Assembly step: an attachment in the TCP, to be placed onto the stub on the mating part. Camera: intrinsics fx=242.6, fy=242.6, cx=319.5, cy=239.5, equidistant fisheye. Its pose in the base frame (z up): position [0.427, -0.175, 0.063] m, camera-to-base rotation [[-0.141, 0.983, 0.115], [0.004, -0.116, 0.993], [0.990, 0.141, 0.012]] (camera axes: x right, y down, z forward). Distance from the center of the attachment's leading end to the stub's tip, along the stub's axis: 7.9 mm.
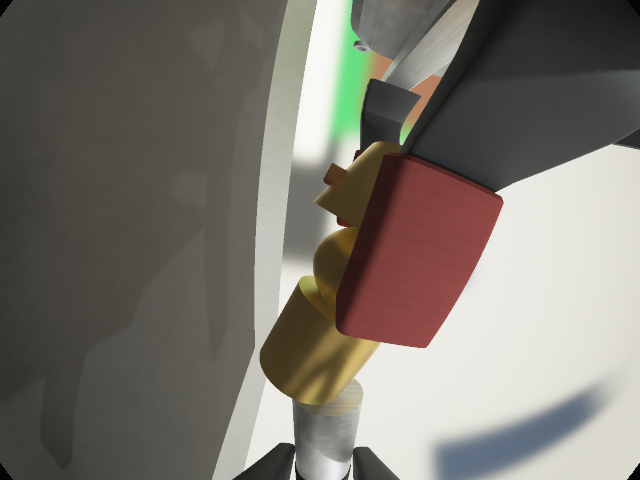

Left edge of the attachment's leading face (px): (259, 351)
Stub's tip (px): (327, 391)
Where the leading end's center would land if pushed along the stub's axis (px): (301, 390)
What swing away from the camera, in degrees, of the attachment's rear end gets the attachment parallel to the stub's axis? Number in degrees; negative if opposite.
4
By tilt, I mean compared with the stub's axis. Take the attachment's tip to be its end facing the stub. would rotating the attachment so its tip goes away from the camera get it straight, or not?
no
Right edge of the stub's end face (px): (363, 390)
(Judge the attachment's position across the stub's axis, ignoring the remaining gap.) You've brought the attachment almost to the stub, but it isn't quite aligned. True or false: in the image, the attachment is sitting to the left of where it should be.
True
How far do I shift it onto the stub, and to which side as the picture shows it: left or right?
7.4 mm to the right
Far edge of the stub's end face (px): (326, 370)
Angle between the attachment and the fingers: 18 degrees
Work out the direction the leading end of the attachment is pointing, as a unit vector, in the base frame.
[0.93, 0.05, -0.35]
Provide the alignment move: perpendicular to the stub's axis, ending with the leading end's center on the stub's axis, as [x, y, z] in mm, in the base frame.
[-0.9, 0.1, 7.3]
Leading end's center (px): (301, 369)
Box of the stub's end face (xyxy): [291, 370, 363, 416]
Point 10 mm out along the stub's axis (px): (329, 364)
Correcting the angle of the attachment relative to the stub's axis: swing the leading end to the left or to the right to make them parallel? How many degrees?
27 degrees right
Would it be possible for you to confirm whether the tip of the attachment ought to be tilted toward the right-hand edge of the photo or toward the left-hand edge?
It ought to be tilted toward the right-hand edge.
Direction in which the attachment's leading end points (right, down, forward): [-0.48, 0.86, 0.16]
